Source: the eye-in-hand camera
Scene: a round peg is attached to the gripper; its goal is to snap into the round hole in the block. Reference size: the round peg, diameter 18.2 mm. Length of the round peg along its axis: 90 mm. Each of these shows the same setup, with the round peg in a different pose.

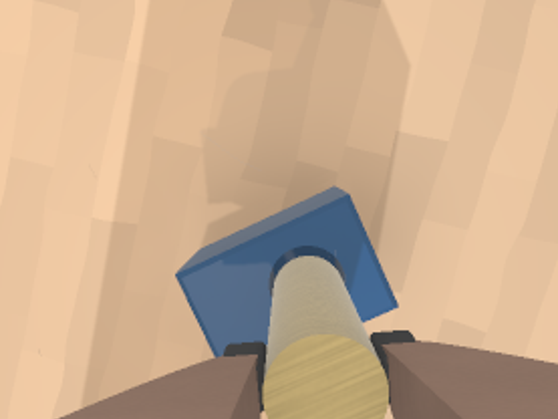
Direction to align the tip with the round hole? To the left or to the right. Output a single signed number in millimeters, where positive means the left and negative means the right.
0.0
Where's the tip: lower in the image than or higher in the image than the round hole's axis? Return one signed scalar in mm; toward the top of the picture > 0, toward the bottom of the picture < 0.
0.0

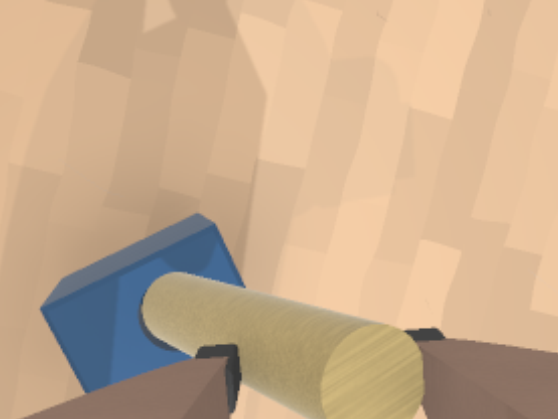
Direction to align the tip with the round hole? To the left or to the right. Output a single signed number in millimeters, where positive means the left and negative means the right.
-0.7
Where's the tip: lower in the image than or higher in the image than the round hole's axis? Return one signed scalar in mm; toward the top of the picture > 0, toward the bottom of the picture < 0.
4.1

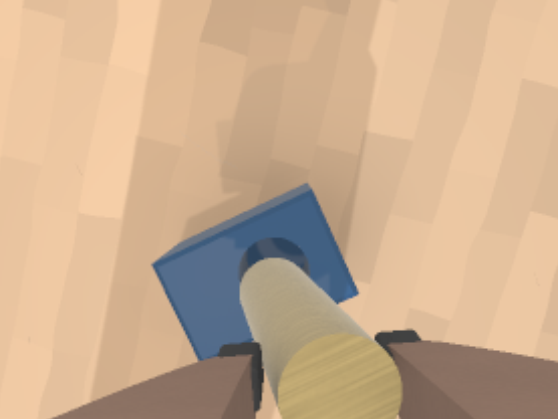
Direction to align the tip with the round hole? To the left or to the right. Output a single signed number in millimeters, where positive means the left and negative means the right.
0.5
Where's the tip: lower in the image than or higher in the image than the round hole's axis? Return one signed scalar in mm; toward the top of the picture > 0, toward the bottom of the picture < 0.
-1.1

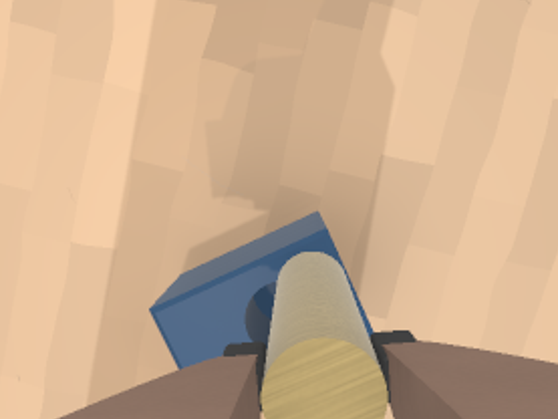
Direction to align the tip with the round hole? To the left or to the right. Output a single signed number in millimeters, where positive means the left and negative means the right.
7.1
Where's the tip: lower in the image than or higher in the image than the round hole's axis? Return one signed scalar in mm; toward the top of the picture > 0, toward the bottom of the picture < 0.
9.7

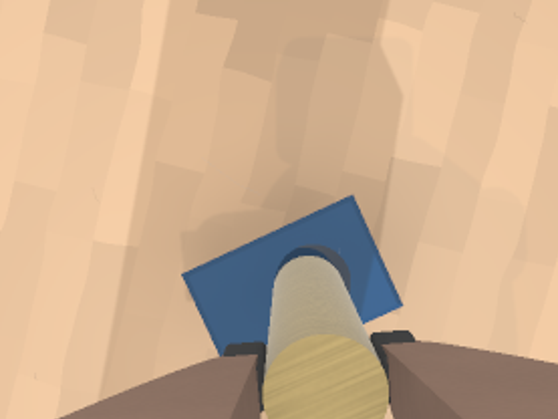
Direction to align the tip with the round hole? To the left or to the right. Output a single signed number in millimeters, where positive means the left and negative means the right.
-2.0
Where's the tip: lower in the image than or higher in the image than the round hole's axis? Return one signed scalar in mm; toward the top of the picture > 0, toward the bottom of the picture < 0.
-1.8

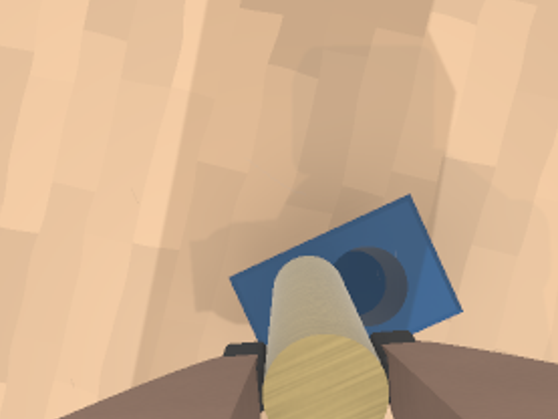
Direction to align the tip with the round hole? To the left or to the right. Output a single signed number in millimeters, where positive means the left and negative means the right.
-15.5
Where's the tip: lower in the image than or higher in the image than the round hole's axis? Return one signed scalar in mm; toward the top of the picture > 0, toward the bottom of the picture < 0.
-1.0

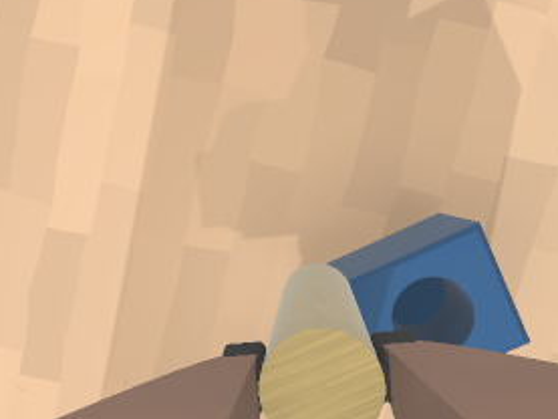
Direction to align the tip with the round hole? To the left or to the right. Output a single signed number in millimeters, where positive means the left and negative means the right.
-29.9
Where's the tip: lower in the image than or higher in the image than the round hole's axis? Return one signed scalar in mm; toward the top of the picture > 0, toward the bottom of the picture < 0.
4.7

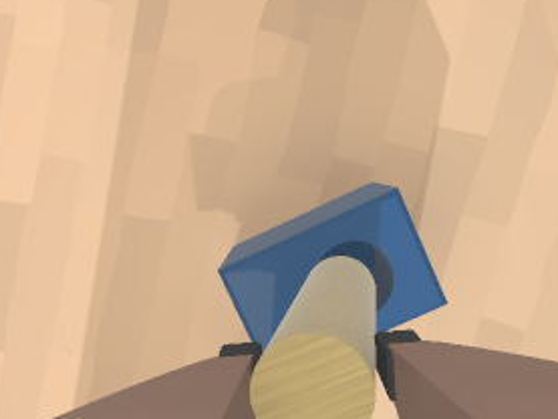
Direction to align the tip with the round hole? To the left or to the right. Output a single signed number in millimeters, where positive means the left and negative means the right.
-4.1
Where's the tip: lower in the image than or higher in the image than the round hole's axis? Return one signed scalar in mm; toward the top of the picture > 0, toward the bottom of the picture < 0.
-1.8
